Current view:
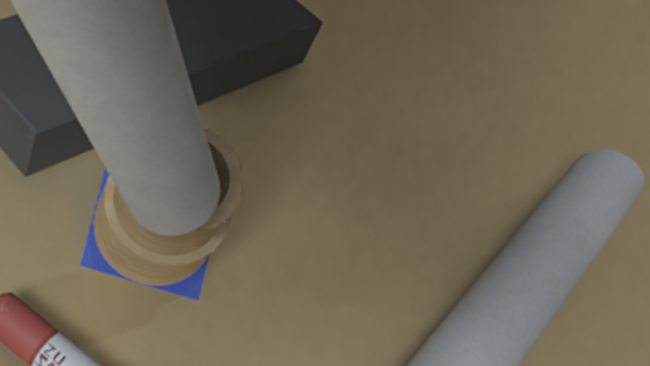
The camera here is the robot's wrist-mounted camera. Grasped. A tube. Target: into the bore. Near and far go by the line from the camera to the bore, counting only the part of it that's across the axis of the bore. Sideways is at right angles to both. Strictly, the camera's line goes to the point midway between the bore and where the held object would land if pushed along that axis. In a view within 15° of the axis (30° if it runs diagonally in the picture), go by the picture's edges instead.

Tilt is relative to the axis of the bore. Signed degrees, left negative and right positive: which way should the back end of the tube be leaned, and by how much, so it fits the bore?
+19°
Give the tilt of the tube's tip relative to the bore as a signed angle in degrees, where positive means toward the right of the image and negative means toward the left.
+19°
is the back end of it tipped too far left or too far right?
left
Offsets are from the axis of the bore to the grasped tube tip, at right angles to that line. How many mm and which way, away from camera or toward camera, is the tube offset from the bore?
8.7 mm toward the camera.
